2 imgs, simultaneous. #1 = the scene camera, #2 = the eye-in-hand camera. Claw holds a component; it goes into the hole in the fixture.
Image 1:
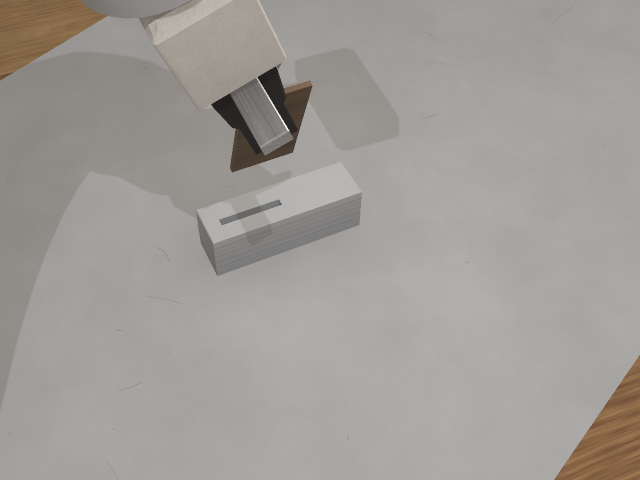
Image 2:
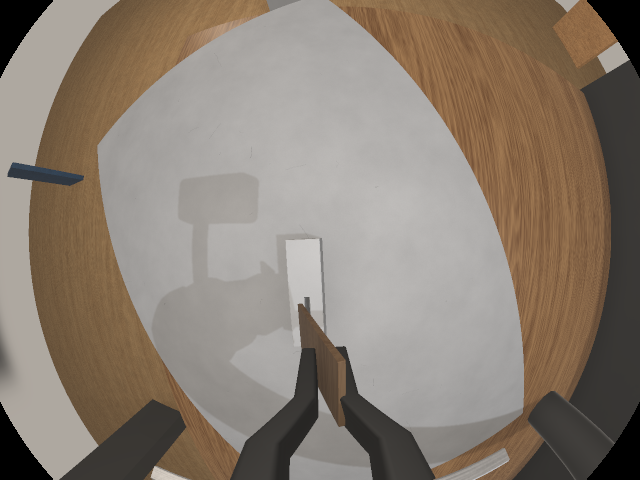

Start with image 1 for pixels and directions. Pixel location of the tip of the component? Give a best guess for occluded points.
(261, 160)
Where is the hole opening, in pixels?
(250, 212)
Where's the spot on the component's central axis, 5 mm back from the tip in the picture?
(262, 155)
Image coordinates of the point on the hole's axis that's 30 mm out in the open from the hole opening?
(247, 171)
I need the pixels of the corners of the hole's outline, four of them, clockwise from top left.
(218, 219), (278, 199), (282, 204), (221, 225)
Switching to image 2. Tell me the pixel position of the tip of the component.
(301, 328)
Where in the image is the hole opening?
(308, 318)
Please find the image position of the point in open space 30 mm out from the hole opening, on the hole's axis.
(302, 335)
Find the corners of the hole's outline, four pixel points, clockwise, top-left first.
(304, 297), (309, 296), (312, 338), (307, 338)
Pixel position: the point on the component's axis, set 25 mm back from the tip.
(312, 348)
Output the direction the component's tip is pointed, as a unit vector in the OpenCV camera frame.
[-0.28, -0.02, 0.96]
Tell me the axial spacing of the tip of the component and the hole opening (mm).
35 mm
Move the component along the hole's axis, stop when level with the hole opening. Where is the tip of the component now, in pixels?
(309, 309)
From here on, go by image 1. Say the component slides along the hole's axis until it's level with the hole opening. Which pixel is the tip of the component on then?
(264, 209)
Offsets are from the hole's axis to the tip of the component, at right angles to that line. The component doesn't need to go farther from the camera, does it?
No, it doesn't.
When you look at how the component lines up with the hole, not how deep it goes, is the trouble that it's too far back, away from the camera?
Yes
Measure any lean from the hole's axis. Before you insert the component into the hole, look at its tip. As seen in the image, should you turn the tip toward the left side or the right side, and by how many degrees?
The right side, 7 degrees
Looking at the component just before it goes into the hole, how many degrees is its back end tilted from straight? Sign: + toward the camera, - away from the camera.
+20°
